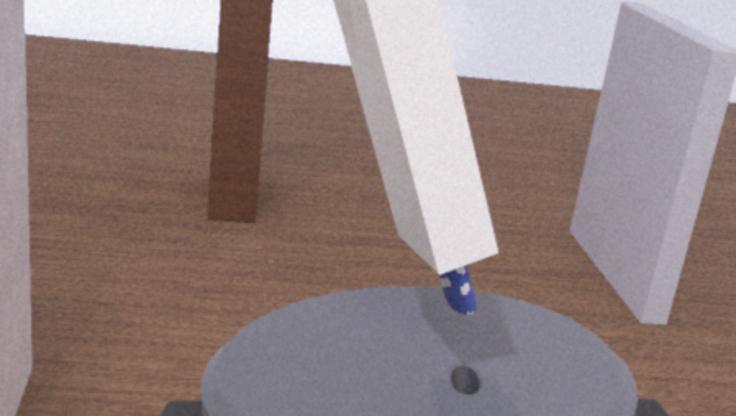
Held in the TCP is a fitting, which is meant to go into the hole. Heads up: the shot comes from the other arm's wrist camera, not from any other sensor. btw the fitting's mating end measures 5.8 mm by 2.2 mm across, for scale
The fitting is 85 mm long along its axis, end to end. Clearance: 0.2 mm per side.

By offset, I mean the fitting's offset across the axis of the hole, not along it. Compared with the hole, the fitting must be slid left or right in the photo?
Right
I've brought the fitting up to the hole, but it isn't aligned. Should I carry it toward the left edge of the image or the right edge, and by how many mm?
The right edge, 0.6 mm
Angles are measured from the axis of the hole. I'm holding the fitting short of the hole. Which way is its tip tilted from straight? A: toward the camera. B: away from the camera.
B
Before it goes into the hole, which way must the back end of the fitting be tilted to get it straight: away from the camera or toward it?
The back end must be tilted 3° away from the camera.
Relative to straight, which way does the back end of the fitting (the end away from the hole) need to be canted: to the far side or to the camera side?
Far side
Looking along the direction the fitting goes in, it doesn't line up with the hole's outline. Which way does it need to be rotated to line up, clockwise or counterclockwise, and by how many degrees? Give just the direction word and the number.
clockwise 15
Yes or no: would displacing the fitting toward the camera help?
Yes
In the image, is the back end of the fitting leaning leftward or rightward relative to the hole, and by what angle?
Leftward, 15°
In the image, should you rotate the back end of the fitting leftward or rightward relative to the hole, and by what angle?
Rightward, 15°
